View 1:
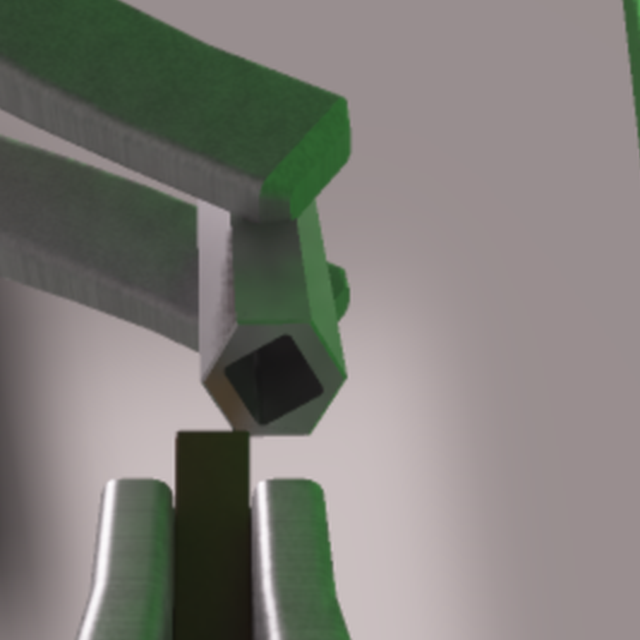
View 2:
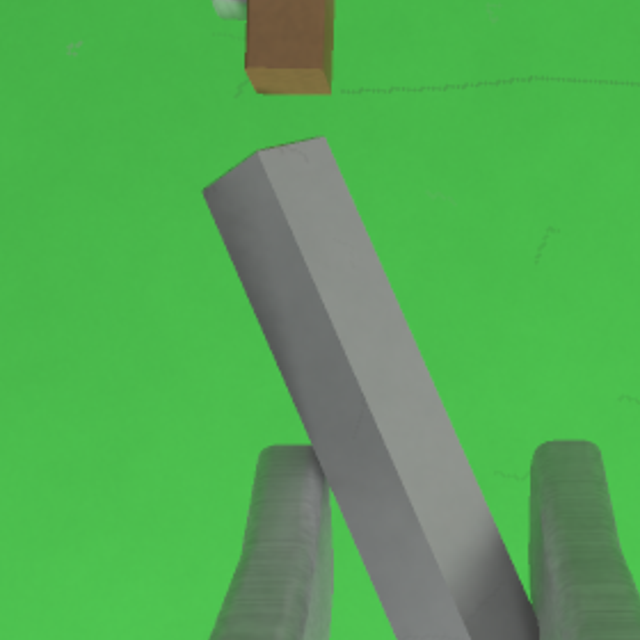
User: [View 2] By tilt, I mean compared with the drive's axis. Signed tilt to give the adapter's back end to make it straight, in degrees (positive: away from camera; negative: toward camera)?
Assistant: +5°
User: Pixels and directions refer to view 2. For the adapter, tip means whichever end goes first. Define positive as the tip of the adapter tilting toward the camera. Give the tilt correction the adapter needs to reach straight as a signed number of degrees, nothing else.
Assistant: 5
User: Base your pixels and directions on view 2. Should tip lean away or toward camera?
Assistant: toward
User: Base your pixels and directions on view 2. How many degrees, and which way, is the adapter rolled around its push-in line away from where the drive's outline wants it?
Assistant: 31° clockwise.
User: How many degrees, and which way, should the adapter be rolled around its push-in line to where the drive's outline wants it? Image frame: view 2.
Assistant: 31° counterclockwise.
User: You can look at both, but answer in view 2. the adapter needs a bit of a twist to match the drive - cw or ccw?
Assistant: ccw
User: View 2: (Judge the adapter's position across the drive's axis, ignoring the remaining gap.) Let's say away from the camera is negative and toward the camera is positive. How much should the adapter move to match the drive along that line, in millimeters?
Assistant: +5.7 mm
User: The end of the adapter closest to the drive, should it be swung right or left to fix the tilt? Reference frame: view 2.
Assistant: It should be swung right.
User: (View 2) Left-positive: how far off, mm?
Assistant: 1.5 mm
